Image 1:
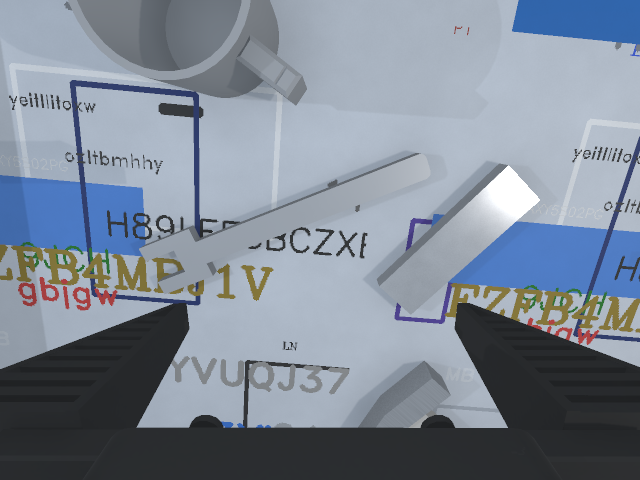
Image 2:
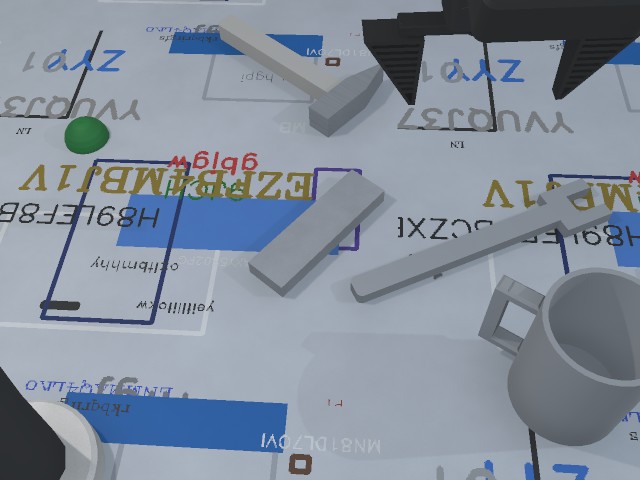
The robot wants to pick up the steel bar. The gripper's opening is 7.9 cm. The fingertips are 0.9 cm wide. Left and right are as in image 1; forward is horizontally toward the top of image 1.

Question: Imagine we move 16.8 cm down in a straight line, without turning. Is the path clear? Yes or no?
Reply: No
